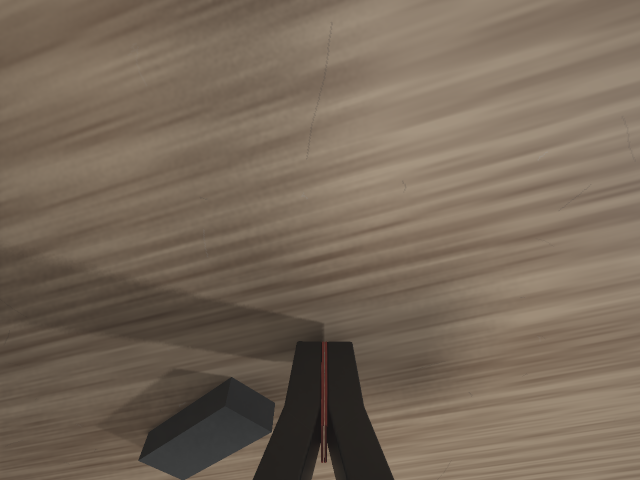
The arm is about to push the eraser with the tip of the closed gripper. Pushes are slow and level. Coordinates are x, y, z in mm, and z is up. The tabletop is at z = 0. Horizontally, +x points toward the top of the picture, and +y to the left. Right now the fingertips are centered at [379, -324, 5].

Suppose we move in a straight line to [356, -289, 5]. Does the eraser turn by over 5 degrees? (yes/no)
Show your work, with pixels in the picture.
The push goes from [324, 361] to [221, 403].
In the picture, it goes mostly left.
The center of mass is at [205, 432].
The push's line passes above the center of mass.
Pushing left, above the center of mass, turns it counterclockwise.
Answer: yes

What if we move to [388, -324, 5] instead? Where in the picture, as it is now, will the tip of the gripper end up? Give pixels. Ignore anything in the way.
[324, 341]
